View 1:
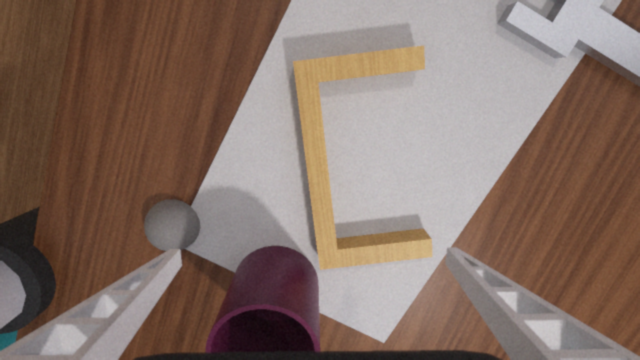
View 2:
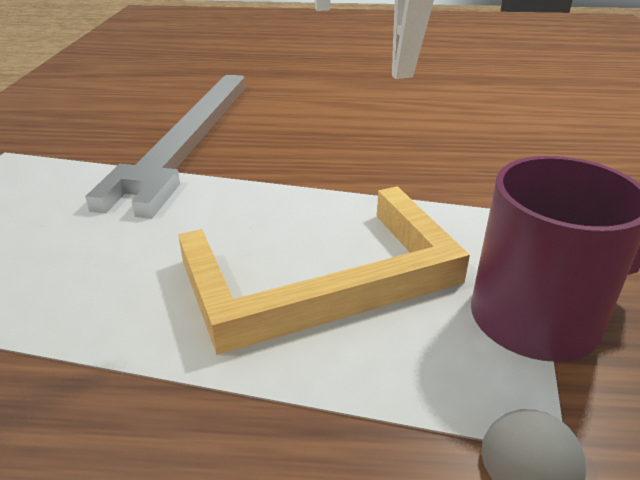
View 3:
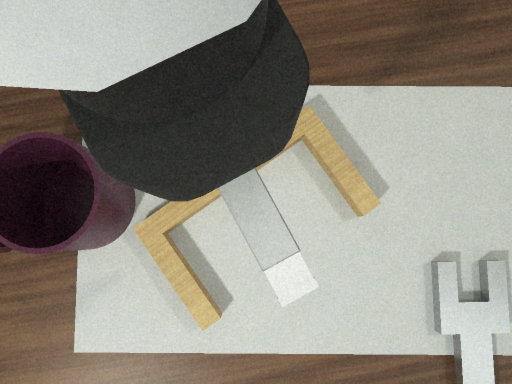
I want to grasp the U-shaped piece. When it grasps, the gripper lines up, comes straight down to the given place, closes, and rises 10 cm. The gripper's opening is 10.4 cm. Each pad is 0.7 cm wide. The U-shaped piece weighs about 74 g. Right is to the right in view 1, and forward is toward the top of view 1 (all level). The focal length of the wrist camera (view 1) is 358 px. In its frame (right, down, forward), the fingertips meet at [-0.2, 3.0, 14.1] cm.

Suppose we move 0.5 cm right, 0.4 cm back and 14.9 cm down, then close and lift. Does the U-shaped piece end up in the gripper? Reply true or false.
true

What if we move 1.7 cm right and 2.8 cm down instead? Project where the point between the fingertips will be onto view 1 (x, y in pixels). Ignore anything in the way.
[350, 228]

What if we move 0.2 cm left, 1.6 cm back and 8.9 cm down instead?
[310, 215]
